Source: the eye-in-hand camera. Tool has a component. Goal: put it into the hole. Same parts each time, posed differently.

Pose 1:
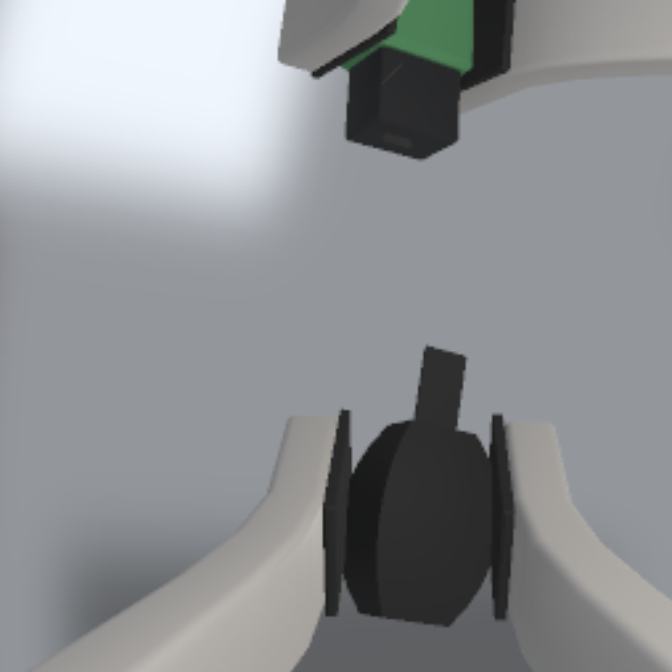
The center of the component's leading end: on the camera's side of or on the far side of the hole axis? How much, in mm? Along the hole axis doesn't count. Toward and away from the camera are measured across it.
camera's side, 6 mm
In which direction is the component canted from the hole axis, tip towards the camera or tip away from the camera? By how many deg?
away, 3°
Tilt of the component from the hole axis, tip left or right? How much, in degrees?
right, 6°
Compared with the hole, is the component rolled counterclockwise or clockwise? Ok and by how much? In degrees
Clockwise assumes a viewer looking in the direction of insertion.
counterclockwise, 7°
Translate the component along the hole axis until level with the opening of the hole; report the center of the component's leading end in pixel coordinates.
(450, 125)

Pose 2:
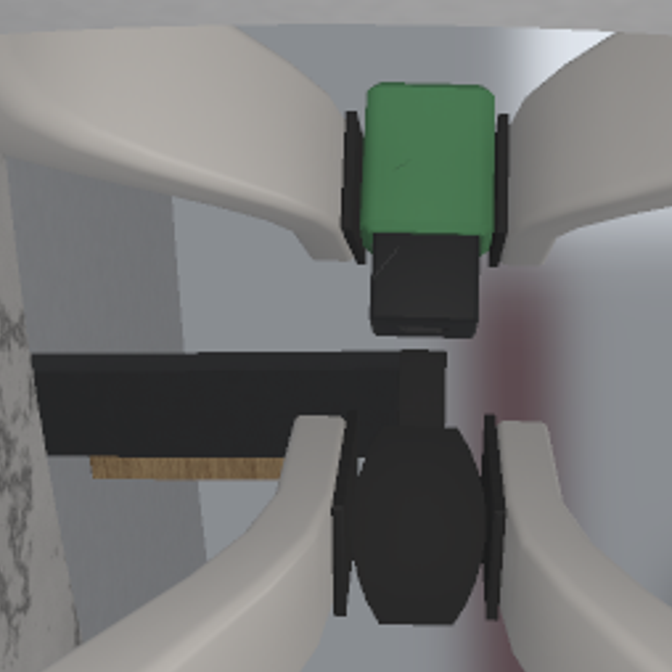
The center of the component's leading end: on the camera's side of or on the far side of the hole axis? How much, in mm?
0 mm
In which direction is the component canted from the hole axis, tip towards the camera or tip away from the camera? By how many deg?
0°
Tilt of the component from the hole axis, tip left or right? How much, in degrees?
0°
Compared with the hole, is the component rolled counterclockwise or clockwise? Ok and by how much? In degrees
0°
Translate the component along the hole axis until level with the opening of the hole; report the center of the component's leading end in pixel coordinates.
(423, 329)

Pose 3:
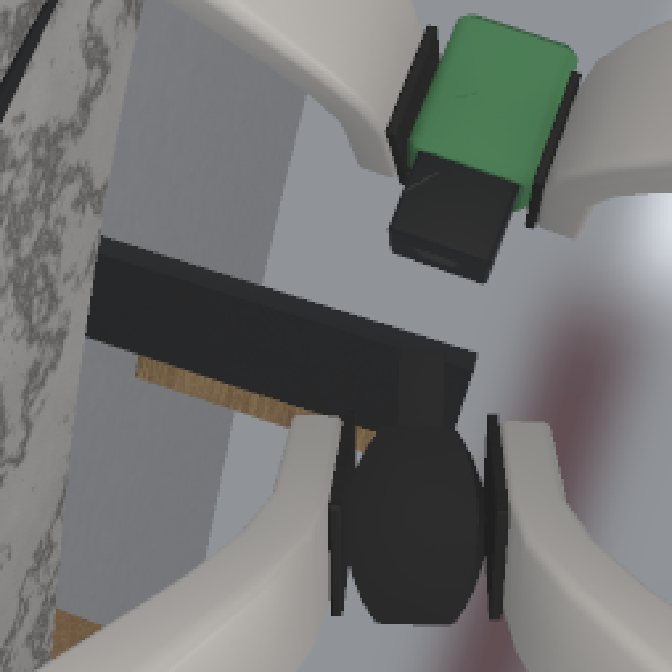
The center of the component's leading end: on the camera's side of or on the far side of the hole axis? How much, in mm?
far side, 3 mm
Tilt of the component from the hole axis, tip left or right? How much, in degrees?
left, 18°
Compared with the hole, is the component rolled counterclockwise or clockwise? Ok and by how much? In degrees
counterclockwise, 8°
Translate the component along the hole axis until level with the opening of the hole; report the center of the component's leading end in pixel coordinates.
(453, 271)

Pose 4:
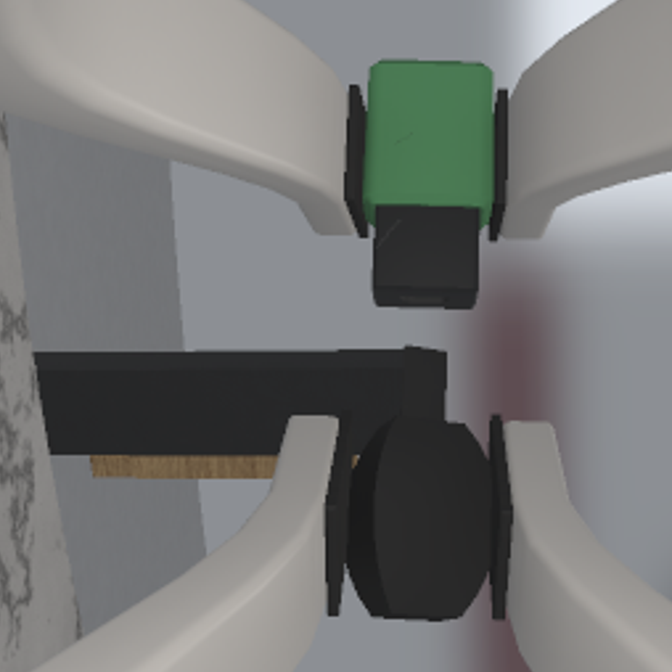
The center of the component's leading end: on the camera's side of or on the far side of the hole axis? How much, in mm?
0 mm
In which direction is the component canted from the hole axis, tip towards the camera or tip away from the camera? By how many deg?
away, 8°
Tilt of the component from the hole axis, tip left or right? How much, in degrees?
0°
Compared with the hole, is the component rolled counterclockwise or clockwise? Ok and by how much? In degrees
clockwise, 21°
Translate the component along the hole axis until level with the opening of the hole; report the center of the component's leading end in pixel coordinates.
(424, 300)

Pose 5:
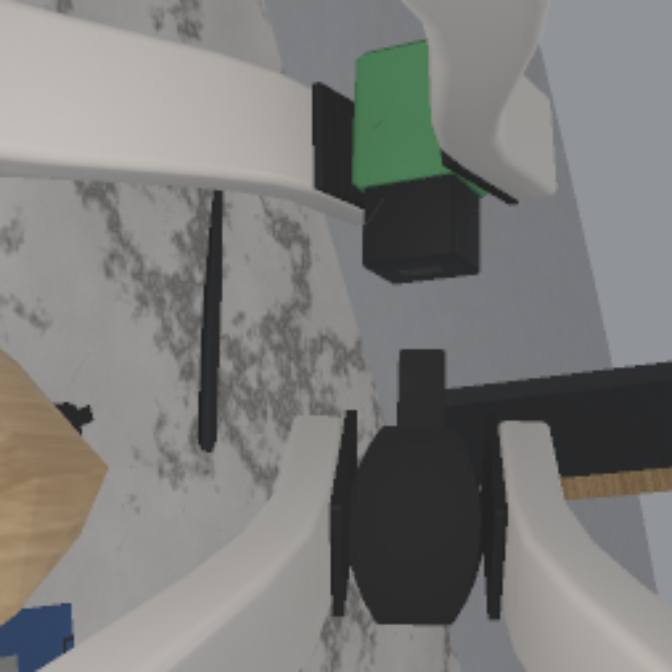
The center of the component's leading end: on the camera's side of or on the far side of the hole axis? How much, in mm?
camera's side, 4 mm
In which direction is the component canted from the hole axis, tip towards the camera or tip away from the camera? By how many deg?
towards, 1°
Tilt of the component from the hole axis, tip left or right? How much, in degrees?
right, 1°
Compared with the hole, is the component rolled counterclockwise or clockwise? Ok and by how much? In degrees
clockwise, 19°
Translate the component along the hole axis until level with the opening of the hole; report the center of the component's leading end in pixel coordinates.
(423, 260)

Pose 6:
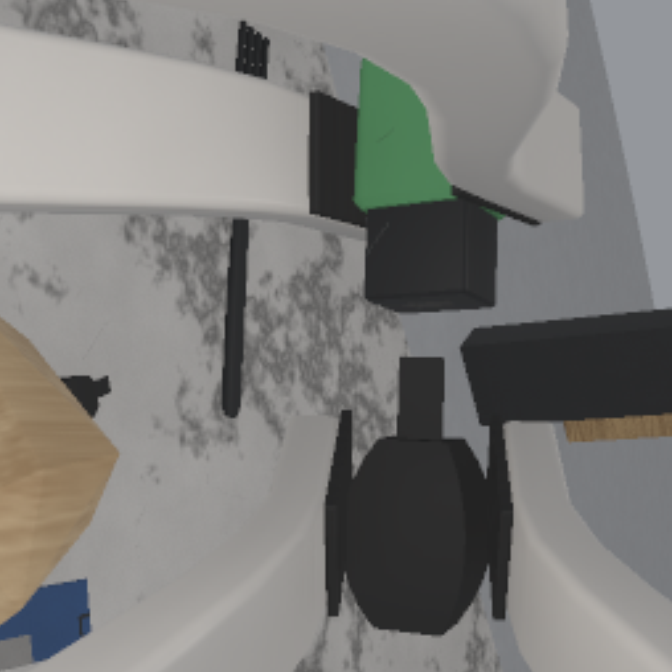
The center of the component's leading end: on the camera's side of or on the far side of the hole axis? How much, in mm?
far side, 4 mm
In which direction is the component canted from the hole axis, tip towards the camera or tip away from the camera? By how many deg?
towards, 9°
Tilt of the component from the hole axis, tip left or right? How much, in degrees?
0°
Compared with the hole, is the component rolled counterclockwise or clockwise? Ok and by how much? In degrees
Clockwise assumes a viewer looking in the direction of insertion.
clockwise, 8°
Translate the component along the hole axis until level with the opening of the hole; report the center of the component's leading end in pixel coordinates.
(425, 312)

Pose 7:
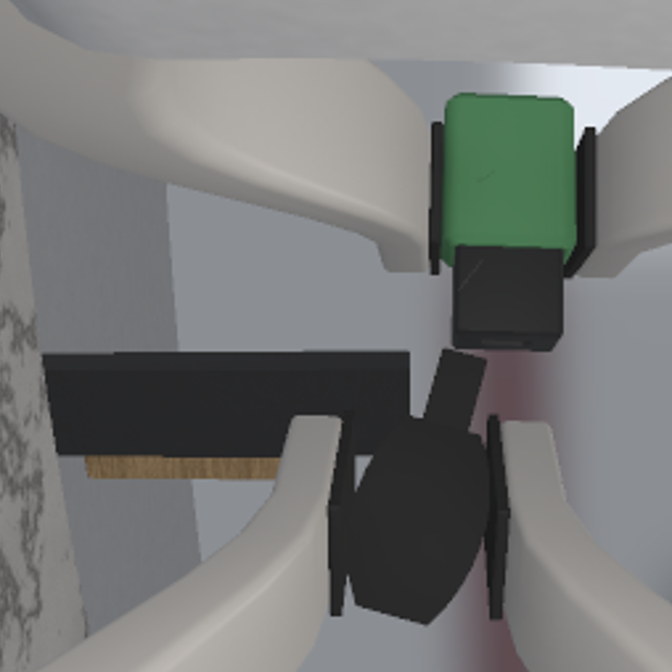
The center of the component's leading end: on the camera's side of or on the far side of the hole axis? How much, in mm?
far side, 1 mm
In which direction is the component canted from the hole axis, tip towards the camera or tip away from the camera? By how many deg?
away, 4°
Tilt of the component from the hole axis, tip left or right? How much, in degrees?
right, 14°
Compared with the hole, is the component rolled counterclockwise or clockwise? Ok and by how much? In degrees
0°
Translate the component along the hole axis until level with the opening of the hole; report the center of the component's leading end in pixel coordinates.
(465, 344)
